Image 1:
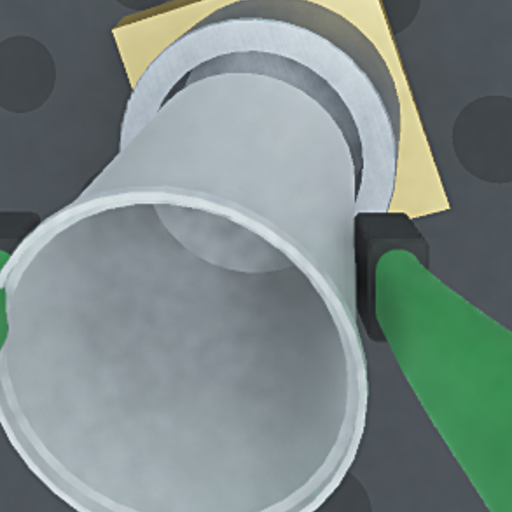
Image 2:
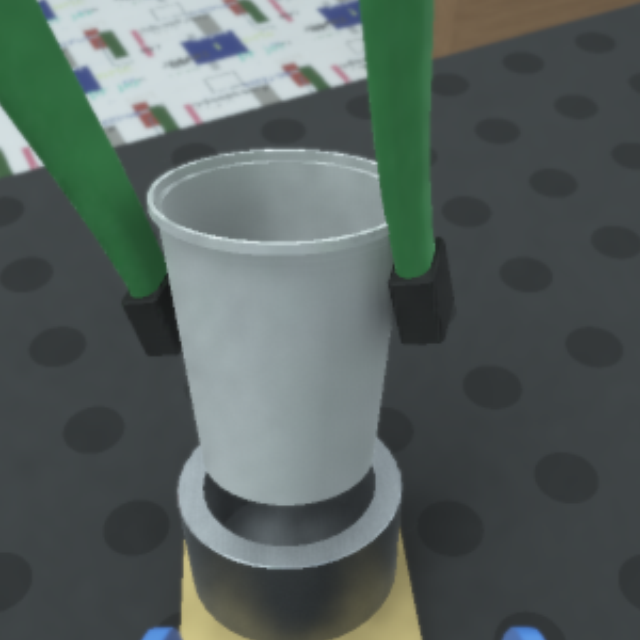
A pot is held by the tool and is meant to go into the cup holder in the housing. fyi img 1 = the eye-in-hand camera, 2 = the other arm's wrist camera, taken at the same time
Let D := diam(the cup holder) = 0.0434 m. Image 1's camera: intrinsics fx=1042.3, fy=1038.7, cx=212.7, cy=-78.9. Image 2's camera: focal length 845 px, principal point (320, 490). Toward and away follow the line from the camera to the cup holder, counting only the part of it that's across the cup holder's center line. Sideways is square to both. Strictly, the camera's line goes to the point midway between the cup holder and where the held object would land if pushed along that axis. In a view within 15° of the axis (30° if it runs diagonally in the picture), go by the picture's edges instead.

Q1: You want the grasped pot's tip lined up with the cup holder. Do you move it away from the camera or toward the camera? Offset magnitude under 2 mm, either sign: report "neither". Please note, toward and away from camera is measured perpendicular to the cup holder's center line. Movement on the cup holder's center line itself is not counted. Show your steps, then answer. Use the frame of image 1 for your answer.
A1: Image 1: tip at (246, 175), cup holder at (254, 157)
Image 2: tip at (288, 450), cup holder at (289, 481)
Let g be the gap along the axis, d the offset away from image 1's camera, and s the offset to the right in image 1
s ≈ 0.3 mm
In image 1 it looks 3.8 mm out along the axis: 0.34 g + 0.94 d = 3.8
In image 2 it looks 7.4 mm out along the axis: 0.71 g + 0.48 d + 0.51 s = 7.4
Solving: g = 9.9 mm, d = 0.5 mm
=> neither

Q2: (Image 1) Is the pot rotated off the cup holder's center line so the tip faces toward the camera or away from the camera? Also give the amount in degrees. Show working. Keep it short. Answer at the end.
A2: If it were straight, the pot would be seen about 21° from end-on
It's seen about 26° from end-on
Its back end leans 26 - 21 = 5° away from the camera, so its tip points toward the camera
=> toward, 5°

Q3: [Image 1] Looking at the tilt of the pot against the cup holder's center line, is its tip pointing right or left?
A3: left
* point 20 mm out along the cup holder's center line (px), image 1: (236, 189)
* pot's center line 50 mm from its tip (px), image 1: (189, 321)
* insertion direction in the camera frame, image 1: [0.20, -0.08, 0.98]
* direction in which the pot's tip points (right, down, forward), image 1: [0.20, -0.19, 0.96]
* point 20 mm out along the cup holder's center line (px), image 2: (285, 420)
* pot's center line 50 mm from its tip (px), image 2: (283, 254)
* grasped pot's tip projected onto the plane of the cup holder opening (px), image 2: (290, 479)
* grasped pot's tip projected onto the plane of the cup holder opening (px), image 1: (254, 160)
